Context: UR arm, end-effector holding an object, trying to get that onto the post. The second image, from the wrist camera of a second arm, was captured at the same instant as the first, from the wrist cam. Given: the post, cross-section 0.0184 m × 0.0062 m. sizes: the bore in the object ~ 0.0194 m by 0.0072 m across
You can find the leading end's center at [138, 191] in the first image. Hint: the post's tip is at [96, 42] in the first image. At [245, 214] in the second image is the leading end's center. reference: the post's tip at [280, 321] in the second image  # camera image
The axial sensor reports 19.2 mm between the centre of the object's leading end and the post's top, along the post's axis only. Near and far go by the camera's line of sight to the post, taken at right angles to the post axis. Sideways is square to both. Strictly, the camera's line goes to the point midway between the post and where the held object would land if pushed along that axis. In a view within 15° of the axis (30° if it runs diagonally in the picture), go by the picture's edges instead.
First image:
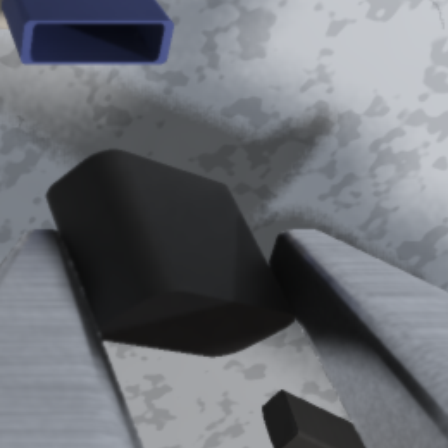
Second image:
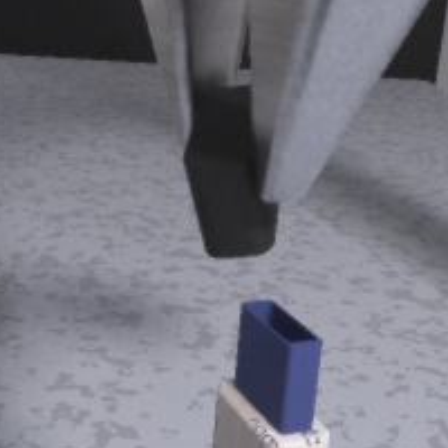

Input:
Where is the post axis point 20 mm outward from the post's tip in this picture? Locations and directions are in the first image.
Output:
[144, 129]
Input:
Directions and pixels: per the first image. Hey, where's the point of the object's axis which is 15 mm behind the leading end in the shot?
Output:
[194, 318]
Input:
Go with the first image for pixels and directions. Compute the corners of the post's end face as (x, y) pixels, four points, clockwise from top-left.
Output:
[25, 20], [175, 20], [166, 64], [19, 64]
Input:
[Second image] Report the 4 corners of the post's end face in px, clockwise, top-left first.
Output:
[239, 302], [271, 298], [324, 342], [290, 346]
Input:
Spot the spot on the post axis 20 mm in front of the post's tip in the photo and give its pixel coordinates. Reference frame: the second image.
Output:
[292, 203]
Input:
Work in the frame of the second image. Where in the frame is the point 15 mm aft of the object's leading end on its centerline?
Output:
[227, 128]
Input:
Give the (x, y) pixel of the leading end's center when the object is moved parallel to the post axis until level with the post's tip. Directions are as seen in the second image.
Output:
[235, 329]
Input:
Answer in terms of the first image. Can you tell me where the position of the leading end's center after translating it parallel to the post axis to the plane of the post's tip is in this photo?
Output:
[95, 102]
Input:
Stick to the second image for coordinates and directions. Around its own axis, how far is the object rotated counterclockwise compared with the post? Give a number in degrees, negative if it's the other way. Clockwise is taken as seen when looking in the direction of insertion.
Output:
-32.0
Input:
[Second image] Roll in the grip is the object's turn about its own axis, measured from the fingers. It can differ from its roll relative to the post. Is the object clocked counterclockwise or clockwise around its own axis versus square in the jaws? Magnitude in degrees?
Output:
clockwise, 33.6 deg
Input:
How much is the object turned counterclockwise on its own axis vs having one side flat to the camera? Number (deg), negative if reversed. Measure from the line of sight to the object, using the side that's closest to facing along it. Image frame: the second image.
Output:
-12.1
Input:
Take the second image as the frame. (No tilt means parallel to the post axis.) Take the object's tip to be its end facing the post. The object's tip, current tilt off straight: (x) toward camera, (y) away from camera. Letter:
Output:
y
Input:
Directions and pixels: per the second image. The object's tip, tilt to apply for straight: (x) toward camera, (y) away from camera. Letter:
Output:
x
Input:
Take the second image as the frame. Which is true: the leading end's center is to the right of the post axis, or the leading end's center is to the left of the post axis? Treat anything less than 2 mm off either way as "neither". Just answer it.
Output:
left
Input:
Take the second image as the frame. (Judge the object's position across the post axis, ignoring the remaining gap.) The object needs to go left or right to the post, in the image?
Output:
Right
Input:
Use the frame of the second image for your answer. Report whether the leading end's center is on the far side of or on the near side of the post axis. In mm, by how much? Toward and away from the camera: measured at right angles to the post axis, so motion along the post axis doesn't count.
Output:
near side, 5.0 mm
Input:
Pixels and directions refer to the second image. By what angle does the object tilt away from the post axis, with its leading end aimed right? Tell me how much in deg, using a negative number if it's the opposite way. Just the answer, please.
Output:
13.5
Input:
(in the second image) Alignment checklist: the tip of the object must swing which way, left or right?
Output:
left
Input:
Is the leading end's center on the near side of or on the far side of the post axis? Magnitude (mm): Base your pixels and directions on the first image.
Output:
far side, 7.9 mm
